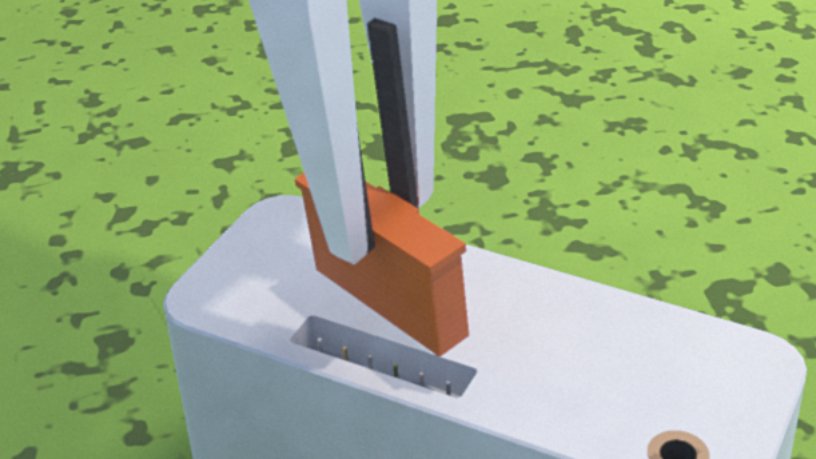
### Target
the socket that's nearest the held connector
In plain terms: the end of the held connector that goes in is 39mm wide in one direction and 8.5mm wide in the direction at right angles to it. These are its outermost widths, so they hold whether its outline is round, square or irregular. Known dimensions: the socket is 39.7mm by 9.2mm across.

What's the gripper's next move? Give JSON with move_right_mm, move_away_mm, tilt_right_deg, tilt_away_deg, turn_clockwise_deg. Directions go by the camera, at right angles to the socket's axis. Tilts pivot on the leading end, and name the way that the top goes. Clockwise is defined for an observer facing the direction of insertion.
{"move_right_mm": -2.3, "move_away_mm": -4.0, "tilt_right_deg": 4, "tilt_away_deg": 0, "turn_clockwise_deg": -21}
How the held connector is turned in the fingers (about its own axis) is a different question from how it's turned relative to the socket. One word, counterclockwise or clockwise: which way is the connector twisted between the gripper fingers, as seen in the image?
clockwise
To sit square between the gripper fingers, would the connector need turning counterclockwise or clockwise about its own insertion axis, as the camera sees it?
Counterclockwise
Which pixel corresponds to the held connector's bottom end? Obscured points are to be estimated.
(390, 301)
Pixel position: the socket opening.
(382, 355)
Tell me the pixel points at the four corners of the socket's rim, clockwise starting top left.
(310, 314), (479, 369), (459, 399), (287, 341)
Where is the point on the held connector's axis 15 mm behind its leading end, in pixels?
(381, 245)
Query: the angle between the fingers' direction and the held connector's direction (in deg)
0
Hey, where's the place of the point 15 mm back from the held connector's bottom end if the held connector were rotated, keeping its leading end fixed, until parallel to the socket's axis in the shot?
(386, 244)
